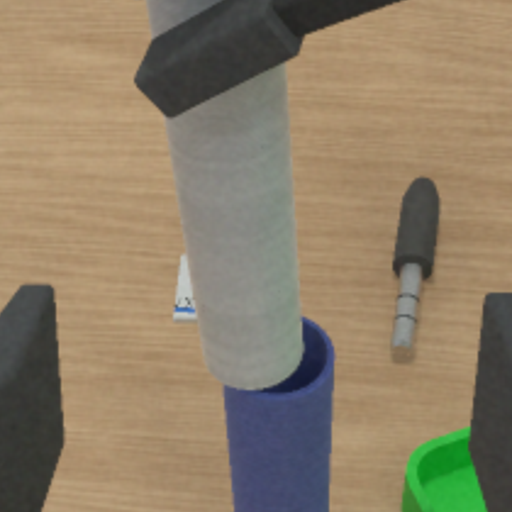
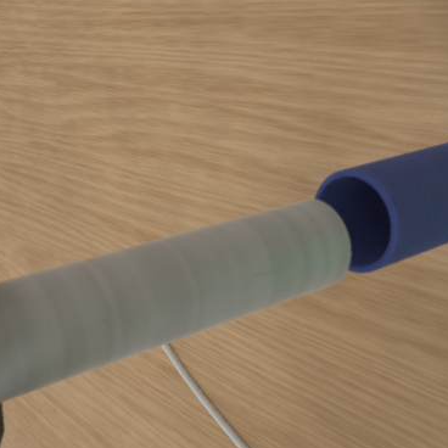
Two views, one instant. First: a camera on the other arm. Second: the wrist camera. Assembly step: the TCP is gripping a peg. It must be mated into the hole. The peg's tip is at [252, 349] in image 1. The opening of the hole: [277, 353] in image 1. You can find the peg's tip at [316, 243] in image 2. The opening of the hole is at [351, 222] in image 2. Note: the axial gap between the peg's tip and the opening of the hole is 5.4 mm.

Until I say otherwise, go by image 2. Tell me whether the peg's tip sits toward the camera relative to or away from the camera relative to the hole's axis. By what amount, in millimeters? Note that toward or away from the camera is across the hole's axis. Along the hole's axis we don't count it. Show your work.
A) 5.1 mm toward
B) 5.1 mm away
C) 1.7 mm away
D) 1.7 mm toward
Image 2: leading end at [316, 243], hole at [351, 222]
Image 1: leading end at [252, 349], hole at [277, 353]
Let g be the gap along the axis, d the offset away from image 2's camera, and s the offset downward in image 2
s ≈ 1.7 mm
In image 2 it looks 7.3 mm out along the axis: 0.67 g + 0.74 d - 0.01 s = 7.3
In image 1 it looks 0.8 mm out along the axis: 0.63 g - 0.26 d - 0.73 s = 0.8
Solving: g = 5.3 mm, d = 5.1 mm
=> B
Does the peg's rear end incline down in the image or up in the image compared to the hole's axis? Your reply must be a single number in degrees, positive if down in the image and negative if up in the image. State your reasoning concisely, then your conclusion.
Leading end at [316, 243]
50 mm back along its center line: [88, 313]
If it were straight, that would be at [94, 315]
The difference has a component of 3.4 px up in the image
At about 6.38 px/mm, that's 3.4 / 6.38 = 0.5 mm
Its rear end leans asin(0.5 / 50) = 1° that way, so its leading end points down in the image
=> -1
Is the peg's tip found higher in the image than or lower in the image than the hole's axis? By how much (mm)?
Lower, 1.7 mm
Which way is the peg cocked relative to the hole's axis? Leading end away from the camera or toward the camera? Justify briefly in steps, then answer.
If it were straight, the peg would be seen about 45° from end-on
It's seen about 47° from end-on
Its rear end leans 47 - 45 = 2° away from the camera, so its leading end points toward the camera
=> Toward
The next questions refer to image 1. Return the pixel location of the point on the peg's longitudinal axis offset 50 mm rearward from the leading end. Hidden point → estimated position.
[227, 123]
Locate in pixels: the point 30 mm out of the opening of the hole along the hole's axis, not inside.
[274, 233]
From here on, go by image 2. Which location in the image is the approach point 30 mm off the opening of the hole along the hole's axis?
[232, 260]
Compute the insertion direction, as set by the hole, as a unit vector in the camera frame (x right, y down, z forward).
[0.82, -0.24, 0.52]
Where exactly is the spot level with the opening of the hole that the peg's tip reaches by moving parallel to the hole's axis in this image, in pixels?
[335, 236]
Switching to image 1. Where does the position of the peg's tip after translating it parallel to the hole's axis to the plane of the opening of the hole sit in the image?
[253, 369]
